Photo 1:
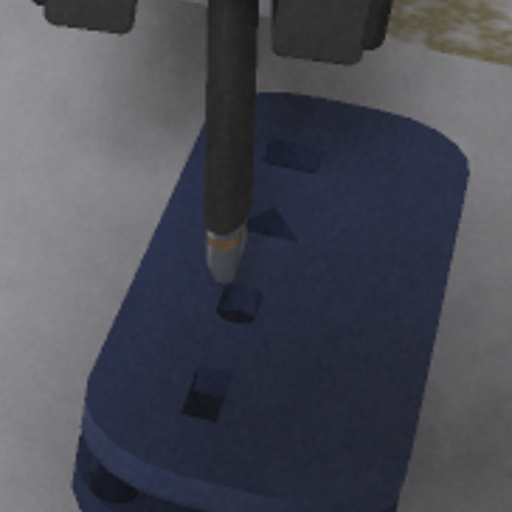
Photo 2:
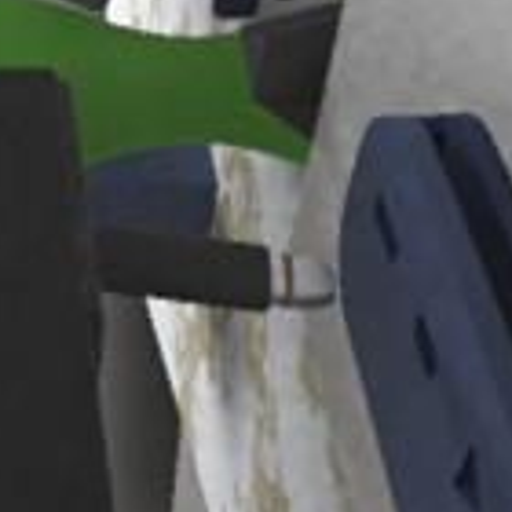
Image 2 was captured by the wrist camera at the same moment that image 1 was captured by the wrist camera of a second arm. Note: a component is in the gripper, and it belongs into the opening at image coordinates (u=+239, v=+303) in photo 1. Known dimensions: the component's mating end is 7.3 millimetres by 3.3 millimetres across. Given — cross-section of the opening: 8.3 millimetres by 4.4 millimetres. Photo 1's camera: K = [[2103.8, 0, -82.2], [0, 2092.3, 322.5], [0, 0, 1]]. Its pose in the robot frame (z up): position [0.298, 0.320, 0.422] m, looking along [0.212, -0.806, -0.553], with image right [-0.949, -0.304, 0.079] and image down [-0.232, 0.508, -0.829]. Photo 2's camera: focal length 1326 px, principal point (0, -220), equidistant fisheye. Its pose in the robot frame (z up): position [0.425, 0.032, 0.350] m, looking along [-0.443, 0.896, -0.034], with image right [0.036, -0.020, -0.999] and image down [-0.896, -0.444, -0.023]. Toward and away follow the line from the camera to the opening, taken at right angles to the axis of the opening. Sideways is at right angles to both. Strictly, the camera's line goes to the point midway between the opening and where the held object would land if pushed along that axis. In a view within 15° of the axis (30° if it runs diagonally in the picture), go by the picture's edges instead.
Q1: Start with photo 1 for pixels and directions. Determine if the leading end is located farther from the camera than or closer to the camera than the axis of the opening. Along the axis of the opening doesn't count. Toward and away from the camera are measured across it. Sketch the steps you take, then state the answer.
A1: Photo 1: leading end at (226, 269), opening at (239, 303)
Photo 2: leading end at (332, 286), opening at (425, 346)
Let g be the gap along the axis, d the offset away from photo 1's camera, and s the offset to the right in photo 1
s ≈ -2.1 mm
In photo 1 it looks 3.2 mm out along the axis: 0.85 g + 0.53 d = 3.2
In photo 2 it looks 10.1 mm out along the axis: 0.94 g - 0.24 d + 0.25 s = 10.1
Solving: g = 9.1 mm, d = -8.6 mm
So: Closer
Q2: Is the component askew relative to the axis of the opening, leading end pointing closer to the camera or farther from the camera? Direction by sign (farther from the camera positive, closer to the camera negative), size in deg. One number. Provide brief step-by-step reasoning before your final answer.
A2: If it were straight, the component would be seen about 59° from end-on
It's seen about 54° from end-on
Its tail end leans 59 - 54 = 5° closer to the camera, so its leading end points farther from the camera
So: +5
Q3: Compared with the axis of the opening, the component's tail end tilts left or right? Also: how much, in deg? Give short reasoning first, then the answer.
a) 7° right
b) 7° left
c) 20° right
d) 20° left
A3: Leading end at (226, 269)
30 mm back along its center line: (232, 19)
If it were straight, that would be at (275, 10)
The difference has a component of 39.8 px left
At about 10.43 px/mm, that's 39.8 / 10.43 = 3.8 mm
Its tail end leans asin(3.8 / 30) = 7° that way, so its leading end points right
So: b
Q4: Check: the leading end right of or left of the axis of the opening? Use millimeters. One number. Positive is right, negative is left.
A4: -2.1
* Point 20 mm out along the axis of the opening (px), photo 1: (270, 146)
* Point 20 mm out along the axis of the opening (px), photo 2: (248, 358)
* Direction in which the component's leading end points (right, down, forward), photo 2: [0.98, 0.18, -0.01]
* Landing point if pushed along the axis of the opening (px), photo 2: (409, 281)
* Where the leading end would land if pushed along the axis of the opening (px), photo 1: (212, 341)
